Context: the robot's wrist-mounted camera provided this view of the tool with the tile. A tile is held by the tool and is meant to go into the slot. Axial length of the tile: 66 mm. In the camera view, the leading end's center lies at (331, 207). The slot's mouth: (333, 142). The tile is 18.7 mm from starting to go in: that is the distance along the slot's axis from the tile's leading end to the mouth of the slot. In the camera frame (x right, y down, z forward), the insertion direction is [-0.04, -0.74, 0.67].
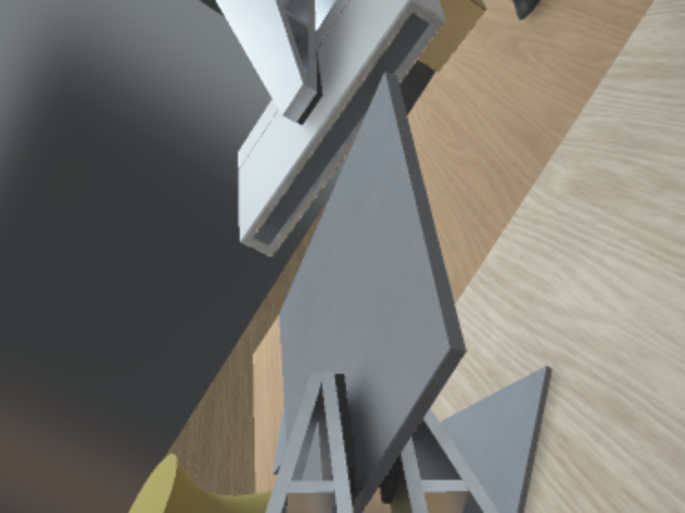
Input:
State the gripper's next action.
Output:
Twist the tile 12.9 degrees clockwise, as seen from its back end. Move the tile 2 mm to the right and 2 mm nearer to the camera. Then guide it straight in.
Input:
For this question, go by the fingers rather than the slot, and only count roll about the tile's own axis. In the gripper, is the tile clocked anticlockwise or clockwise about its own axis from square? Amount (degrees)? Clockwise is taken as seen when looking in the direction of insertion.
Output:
Clockwise, 16.6 degrees
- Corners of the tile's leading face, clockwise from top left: (384, 71), (396, 75), (289, 315), (279, 313)
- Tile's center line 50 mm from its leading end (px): (357, 404)
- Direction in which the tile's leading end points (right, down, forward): [-0.04, -0.74, 0.67]
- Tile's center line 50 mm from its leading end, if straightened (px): (357, 404)
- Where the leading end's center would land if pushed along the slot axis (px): (324, 152)
